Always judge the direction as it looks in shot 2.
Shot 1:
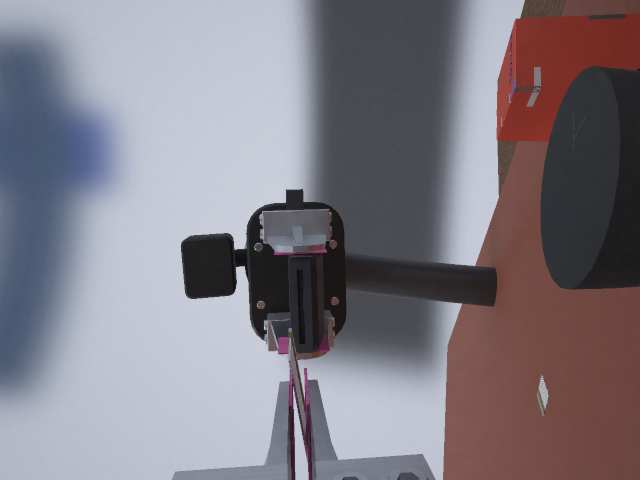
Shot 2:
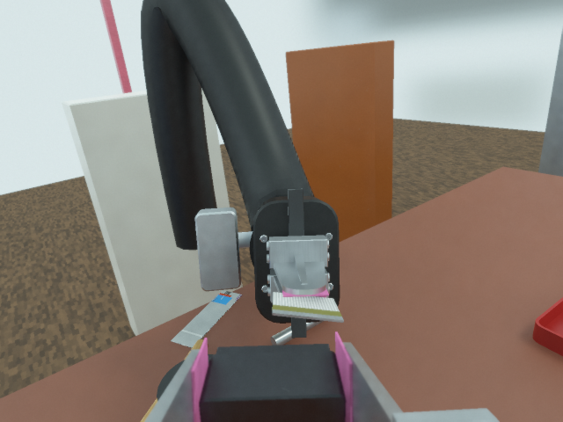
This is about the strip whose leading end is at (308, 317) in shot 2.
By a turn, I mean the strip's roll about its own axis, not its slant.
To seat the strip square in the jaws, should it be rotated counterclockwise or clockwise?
counterclockwise

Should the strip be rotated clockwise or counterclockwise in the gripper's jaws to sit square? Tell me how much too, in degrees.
counterclockwise, 8.2°

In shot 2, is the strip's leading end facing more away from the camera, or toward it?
toward
